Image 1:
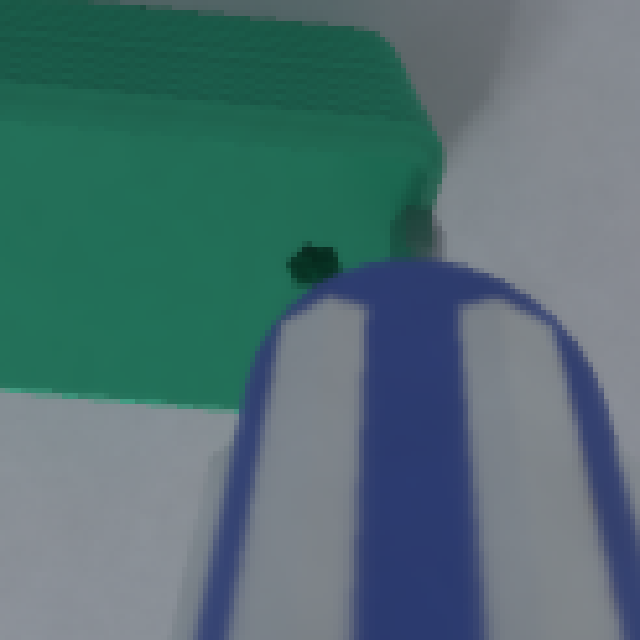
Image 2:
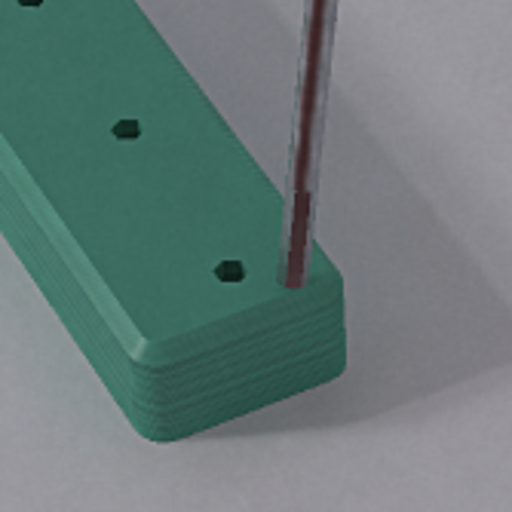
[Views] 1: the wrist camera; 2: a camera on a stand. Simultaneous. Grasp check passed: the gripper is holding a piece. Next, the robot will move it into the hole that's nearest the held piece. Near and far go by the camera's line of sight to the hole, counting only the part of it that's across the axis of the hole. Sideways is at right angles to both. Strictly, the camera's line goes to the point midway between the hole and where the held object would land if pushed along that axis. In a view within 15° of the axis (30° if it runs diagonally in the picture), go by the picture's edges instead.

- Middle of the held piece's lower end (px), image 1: [417, 227]
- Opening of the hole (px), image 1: [314, 266]
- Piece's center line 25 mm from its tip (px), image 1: [420, 352]
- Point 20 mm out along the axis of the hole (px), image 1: [401, 498]
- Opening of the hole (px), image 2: [231, 271]
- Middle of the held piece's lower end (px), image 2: [292, 285]
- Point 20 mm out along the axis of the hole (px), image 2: [219, 117]
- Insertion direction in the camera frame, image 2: [0.00, 0.71, 0.70]
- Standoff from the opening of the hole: 1 mm
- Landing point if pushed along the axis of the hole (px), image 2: [292, 290]
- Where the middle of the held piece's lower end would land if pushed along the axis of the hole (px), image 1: [413, 220]
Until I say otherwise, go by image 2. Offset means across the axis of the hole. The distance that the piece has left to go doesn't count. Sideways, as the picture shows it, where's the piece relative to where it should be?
Too far right
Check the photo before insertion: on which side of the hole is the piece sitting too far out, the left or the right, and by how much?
The right, 6 mm
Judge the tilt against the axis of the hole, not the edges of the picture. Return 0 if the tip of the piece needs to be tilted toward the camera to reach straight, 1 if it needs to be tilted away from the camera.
1
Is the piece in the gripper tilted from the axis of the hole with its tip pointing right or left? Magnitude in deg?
9 deg left
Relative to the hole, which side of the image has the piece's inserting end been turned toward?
Left
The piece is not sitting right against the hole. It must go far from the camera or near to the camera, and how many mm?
Far from the camera, by 3 mm.
